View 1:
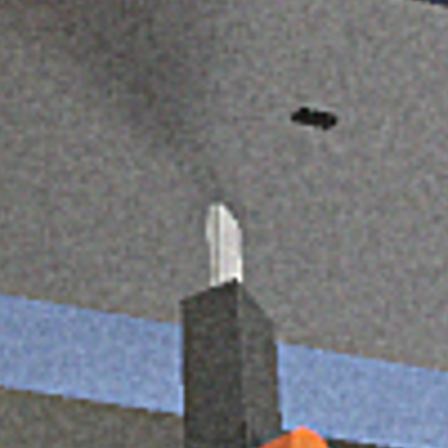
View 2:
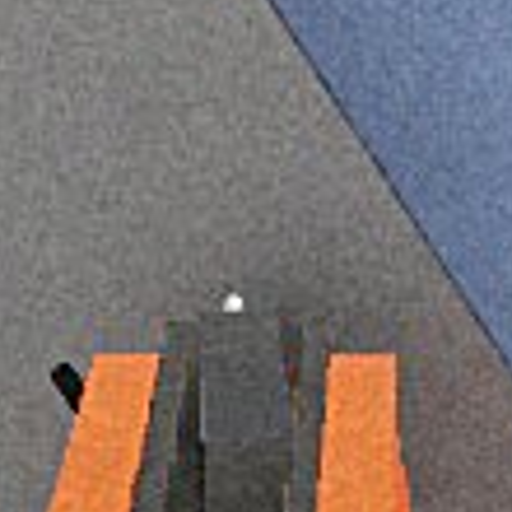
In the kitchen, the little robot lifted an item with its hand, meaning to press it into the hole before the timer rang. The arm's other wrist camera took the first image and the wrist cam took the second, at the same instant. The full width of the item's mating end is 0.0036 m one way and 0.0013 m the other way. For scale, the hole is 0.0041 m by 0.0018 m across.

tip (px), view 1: (223, 215)
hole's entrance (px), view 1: (314, 118)
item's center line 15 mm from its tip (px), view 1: (230, 361)
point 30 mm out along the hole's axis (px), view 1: (406, 441)
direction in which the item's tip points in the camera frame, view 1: [-0.05, -0.53, 0.84]
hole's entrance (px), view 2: (73, 389)
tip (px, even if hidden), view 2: (234, 320)
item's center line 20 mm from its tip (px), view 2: (240, 393)
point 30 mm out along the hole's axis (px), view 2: (6, 442)
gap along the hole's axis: 0.000 m
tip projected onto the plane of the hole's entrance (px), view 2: (234, 319)
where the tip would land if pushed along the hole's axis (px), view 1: (222, 211)
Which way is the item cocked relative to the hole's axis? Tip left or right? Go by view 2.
left
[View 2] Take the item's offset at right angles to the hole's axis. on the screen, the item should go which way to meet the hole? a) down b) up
a
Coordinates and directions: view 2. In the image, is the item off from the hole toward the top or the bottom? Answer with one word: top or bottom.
top
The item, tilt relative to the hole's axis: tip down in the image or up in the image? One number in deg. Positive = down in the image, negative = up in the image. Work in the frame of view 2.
-9
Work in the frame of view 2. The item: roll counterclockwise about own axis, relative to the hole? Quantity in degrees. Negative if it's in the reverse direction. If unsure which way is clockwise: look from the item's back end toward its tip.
-33
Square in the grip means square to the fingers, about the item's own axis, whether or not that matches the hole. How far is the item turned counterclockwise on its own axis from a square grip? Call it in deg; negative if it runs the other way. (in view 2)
0
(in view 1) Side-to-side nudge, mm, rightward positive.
9 mm
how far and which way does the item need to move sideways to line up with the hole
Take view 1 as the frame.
9 mm right
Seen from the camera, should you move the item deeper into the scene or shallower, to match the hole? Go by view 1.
Shallower
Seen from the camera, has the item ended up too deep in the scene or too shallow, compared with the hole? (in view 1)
Too deep
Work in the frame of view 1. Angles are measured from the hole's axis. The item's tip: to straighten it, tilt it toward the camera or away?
Toward, by 7°.
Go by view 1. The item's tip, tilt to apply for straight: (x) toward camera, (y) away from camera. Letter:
x
